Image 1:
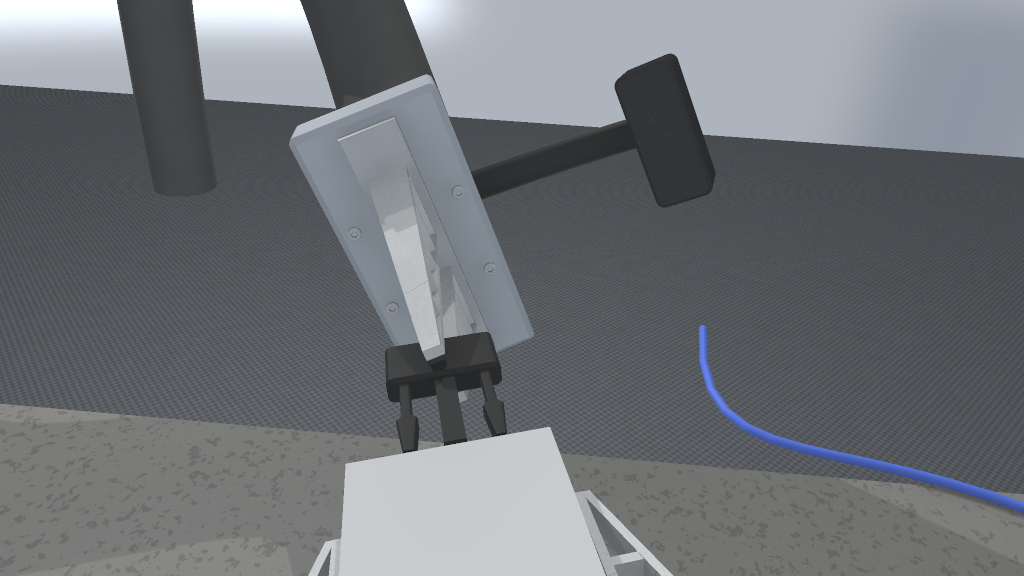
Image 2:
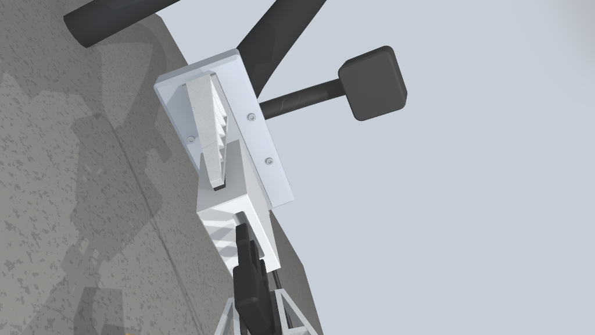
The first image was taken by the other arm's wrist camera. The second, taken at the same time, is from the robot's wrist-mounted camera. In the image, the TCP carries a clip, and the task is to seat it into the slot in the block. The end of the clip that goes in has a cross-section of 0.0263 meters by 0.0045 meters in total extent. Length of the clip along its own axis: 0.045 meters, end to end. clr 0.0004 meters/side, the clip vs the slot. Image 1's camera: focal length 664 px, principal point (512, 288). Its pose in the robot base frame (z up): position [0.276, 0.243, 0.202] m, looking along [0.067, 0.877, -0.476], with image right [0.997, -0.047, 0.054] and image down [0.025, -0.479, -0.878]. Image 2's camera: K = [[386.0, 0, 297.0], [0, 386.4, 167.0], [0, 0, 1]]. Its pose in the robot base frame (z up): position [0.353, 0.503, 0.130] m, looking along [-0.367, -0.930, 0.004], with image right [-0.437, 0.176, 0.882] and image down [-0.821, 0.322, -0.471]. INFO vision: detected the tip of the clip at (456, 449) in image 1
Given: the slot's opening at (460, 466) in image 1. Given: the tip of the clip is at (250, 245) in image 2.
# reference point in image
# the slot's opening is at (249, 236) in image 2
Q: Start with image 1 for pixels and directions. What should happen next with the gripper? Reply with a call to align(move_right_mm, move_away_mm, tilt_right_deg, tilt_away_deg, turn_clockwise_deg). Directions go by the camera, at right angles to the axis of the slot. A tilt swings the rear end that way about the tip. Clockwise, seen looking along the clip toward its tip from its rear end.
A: align(0.3, 0.0, 0, 0, 0)

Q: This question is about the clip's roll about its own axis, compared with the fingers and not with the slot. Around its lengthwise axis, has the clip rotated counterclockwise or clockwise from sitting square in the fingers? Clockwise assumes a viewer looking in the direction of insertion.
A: counterclockwise
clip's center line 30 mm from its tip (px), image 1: (444, 376)
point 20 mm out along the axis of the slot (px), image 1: (451, 411)
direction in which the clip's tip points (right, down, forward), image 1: [0.19, 0.43, -0.88]
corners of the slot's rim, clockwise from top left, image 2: (231, 214), (243, 210), (265, 256), (254, 260)
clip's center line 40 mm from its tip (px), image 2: (260, 320)
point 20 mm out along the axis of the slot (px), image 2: (253, 267)
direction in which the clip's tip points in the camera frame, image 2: [-0.18, -0.46, 0.87]
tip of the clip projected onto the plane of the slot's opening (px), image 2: (249, 236)
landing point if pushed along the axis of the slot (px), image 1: (459, 466)
